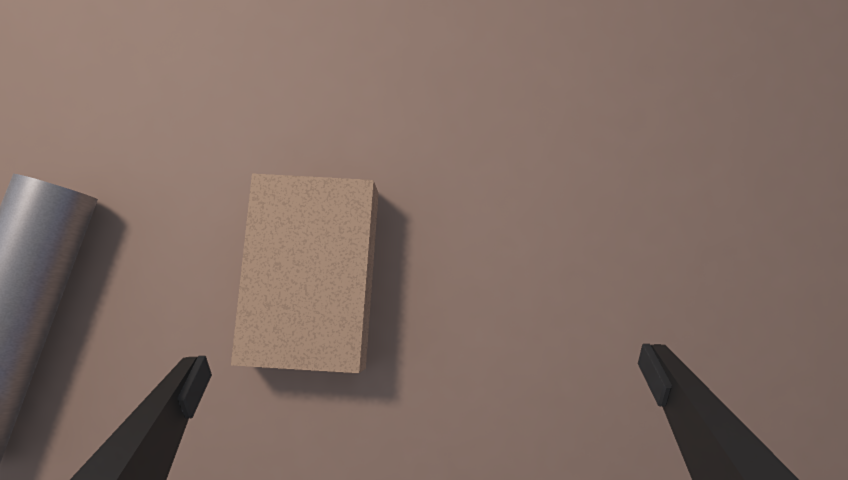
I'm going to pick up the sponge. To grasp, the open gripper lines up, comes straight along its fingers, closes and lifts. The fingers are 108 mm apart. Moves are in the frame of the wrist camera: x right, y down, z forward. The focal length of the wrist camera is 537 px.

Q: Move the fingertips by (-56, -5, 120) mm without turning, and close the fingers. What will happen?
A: It's held firmly, and lifts cleanly.

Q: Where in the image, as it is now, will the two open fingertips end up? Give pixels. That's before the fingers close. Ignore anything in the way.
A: (192, 295) and (419, 289)
